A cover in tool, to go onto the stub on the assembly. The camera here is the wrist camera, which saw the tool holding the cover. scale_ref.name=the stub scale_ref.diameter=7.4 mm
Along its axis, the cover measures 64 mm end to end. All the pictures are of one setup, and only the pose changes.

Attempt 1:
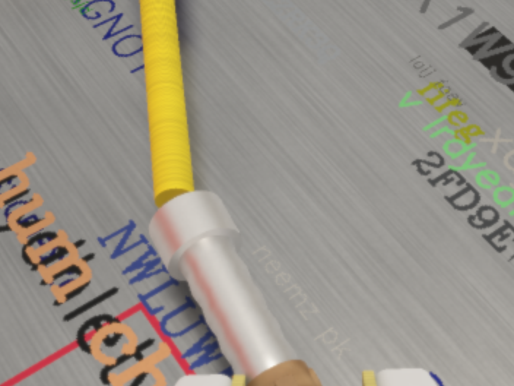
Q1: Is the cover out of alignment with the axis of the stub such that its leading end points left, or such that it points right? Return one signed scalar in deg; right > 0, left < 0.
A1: -19
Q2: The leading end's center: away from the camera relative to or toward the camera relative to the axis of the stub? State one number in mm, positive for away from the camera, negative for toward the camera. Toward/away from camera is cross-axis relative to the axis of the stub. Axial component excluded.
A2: -0.2
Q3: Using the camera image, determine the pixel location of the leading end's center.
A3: x=185, y=216
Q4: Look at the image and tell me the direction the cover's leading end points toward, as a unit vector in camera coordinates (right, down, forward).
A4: [-0.48, -0.73, 0.48]

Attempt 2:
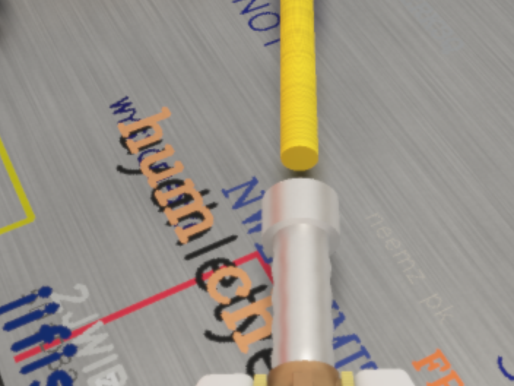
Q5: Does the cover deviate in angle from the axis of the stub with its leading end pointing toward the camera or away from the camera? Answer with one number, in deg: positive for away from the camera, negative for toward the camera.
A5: 0
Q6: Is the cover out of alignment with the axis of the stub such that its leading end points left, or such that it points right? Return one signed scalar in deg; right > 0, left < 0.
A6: 0
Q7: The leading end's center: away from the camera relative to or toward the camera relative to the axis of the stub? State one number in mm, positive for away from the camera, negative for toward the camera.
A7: 0.0
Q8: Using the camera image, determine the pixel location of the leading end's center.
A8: x=300, y=201
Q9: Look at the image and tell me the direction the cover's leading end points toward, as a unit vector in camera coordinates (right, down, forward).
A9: [-0.04, -0.80, 0.60]

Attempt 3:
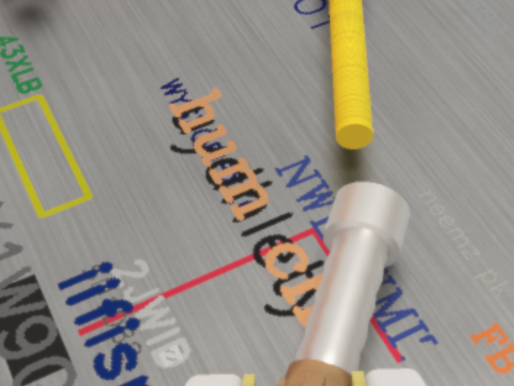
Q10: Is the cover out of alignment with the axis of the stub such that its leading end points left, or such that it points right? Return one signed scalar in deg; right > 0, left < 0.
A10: 16
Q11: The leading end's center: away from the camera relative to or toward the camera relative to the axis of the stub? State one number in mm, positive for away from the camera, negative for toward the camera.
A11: 0.8
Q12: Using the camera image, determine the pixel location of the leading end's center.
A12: x=372, y=205
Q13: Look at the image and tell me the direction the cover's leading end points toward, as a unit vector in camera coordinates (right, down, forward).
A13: [0.25, -0.78, 0.58]

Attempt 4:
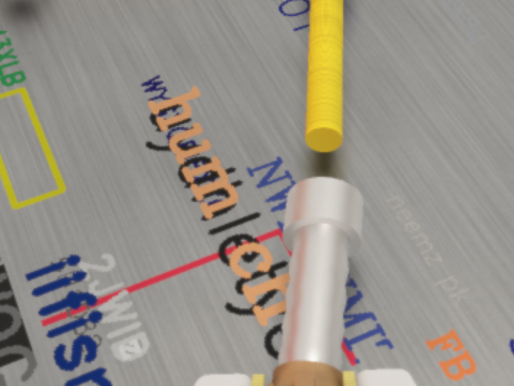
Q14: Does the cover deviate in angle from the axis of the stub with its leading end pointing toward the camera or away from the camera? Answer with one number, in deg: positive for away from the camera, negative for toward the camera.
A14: 0
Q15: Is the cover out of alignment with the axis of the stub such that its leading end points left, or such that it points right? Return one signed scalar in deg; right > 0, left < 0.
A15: 3
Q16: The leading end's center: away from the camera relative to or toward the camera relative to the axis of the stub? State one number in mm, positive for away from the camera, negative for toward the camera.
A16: -1.7
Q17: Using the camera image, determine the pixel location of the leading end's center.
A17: x=325, y=200
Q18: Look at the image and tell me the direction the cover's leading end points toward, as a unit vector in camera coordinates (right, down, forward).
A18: [0.07, -0.80, 0.59]

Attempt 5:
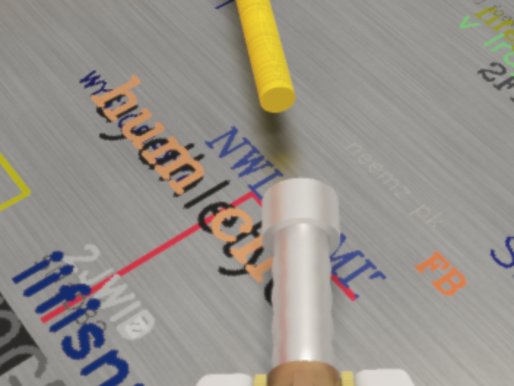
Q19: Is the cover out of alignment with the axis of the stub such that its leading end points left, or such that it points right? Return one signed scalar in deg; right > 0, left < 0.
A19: 10
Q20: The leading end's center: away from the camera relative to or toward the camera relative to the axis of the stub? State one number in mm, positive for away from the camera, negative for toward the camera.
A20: -1.4
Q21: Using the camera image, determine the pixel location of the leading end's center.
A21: x=300, y=201
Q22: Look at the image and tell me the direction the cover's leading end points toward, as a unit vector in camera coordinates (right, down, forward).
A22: [-0.04, -0.80, 0.60]

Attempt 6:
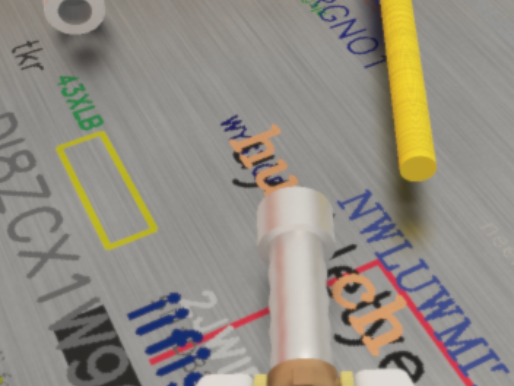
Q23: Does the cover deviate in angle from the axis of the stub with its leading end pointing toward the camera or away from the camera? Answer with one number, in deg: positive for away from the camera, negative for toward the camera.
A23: 0
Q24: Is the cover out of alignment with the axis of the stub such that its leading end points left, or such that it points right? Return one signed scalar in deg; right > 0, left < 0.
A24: -2
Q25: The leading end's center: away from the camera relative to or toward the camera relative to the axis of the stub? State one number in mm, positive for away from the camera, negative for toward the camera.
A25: -2.5
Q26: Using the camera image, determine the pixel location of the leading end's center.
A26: x=294, y=211
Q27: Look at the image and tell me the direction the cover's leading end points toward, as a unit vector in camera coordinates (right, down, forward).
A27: [-0.07, -0.75, 0.66]

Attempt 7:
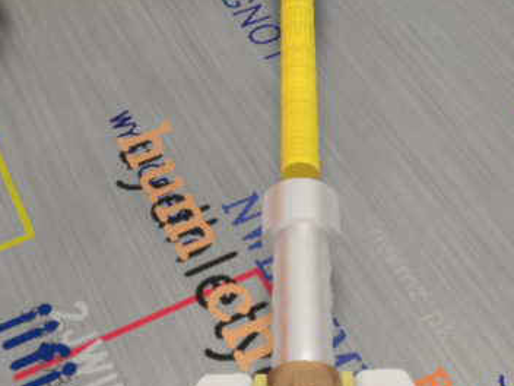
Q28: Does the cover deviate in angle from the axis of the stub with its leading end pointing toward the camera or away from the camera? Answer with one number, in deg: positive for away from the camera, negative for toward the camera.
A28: 0
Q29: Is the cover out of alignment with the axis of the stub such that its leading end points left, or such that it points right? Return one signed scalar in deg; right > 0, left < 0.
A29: 0
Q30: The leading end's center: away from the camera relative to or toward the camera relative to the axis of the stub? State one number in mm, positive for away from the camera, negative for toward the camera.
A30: -1.3
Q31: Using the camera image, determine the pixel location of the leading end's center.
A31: x=300, y=201
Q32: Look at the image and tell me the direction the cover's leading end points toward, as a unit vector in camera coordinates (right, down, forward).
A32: [-0.04, -0.80, 0.60]

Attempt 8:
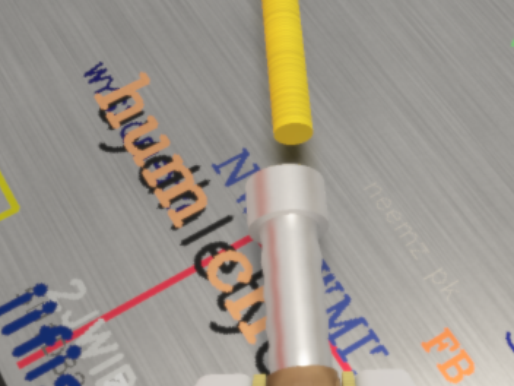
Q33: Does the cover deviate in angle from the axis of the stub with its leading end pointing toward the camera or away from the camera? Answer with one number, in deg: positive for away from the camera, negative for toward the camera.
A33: 0
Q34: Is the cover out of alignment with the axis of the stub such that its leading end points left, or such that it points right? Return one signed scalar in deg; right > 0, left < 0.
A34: 0
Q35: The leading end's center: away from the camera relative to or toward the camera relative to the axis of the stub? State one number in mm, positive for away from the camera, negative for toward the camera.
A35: 0.3
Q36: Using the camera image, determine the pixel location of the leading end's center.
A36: x=284, y=183
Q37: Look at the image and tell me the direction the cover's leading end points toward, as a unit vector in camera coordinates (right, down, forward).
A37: [-0.10, -0.88, 0.47]
